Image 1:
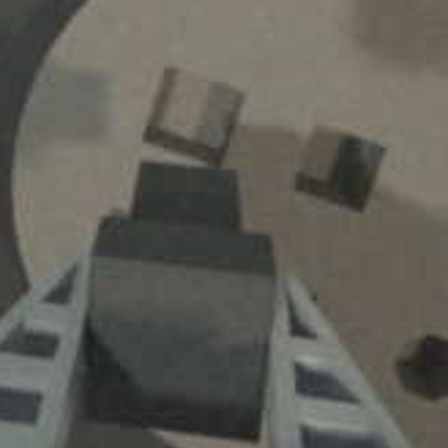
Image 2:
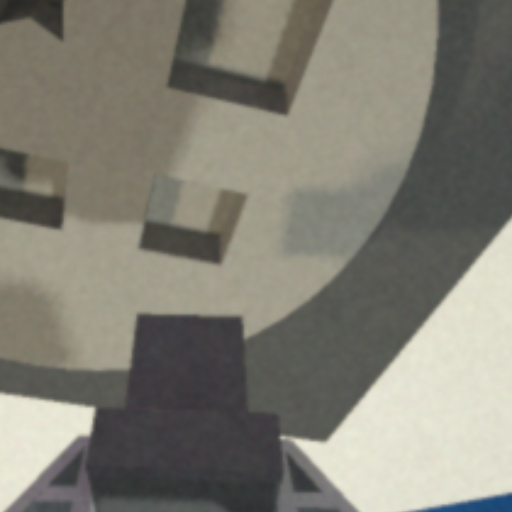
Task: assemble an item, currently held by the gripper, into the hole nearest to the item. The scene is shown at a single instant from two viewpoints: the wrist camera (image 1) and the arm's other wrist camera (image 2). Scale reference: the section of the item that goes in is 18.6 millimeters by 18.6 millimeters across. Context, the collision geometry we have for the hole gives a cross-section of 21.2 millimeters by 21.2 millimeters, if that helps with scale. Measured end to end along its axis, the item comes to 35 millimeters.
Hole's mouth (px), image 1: (193, 117)
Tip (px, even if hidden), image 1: (185, 206)
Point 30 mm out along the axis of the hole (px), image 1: (187, 177)
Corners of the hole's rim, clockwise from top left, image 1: (166, 66), (245, 93), (219, 168), (141, 141)
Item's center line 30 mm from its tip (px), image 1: (177, 327)
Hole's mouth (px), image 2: (190, 223)
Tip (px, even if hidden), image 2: (188, 346)
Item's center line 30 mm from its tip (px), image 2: (184, 489)
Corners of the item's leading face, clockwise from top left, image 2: (144, 313), (235, 316), (229, 375), (147, 373)
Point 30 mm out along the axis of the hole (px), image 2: (189, 314)
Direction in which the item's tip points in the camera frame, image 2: [0.05, -0.72, 0.69]
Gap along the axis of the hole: 39.4 mm
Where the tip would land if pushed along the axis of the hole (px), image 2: (190, 220)
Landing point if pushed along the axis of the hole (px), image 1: (193, 121)
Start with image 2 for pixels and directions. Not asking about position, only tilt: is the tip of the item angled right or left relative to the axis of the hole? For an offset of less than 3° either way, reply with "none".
none
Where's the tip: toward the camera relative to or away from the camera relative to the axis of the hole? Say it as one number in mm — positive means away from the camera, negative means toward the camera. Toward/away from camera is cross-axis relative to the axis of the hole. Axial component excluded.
-1.0
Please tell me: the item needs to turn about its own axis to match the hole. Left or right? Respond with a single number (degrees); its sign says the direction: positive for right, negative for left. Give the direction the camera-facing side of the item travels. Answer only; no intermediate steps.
13
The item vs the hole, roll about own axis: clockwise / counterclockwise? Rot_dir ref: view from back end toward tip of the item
Counterclockwise
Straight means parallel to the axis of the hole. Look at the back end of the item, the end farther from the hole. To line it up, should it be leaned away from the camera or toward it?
Away
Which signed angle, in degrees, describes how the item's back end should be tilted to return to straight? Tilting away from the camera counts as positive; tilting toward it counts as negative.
+2°
